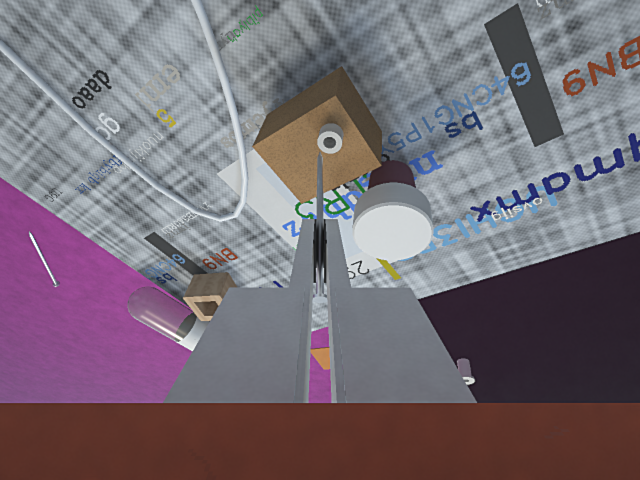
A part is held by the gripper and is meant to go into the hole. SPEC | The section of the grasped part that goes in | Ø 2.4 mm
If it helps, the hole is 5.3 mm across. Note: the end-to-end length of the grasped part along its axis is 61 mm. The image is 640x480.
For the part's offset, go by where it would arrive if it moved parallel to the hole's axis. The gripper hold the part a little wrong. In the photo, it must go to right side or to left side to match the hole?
Right side
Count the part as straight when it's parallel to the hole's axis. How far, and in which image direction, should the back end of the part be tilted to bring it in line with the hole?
9.2° to the left
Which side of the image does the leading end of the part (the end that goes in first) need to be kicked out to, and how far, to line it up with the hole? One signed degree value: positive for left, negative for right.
-9.2°
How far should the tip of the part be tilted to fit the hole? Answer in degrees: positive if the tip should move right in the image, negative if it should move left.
+9.2°
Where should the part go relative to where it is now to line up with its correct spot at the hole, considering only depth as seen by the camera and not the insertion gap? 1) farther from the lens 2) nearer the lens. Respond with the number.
2
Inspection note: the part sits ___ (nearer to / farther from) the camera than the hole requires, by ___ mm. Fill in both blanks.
Farther from, 0.9 mm
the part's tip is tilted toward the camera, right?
yes
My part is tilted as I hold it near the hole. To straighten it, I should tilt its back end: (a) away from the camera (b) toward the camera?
b
